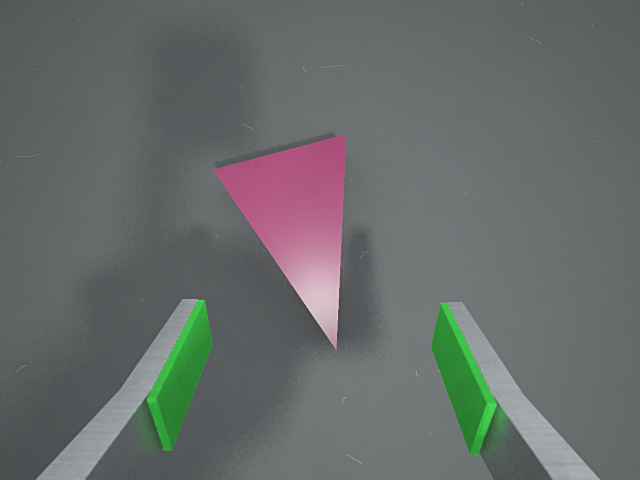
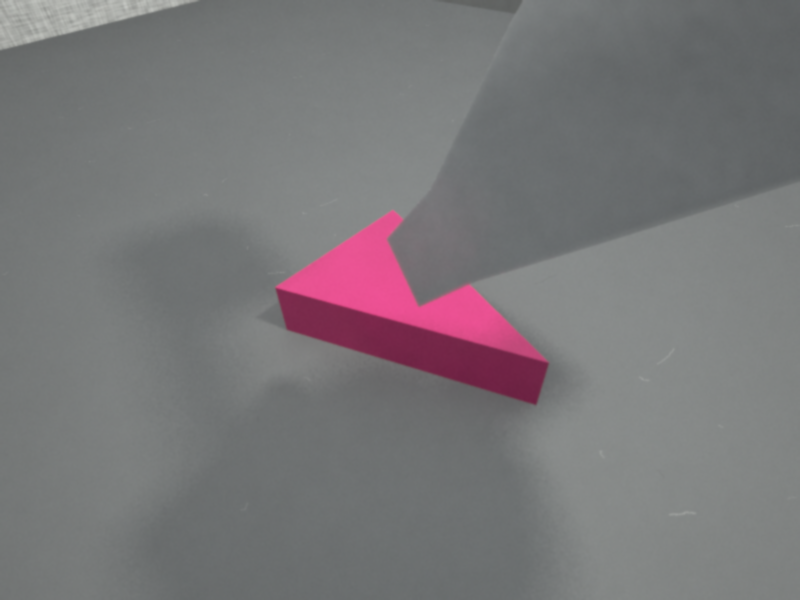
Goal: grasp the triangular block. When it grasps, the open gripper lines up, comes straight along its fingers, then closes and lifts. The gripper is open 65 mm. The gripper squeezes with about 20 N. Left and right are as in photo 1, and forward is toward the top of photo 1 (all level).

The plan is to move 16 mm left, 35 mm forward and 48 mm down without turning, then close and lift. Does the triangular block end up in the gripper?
No

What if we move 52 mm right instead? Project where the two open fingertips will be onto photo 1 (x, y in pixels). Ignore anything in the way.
[389, 322] and [616, 325]

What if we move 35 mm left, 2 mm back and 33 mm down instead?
[143, 326] and [314, 328]
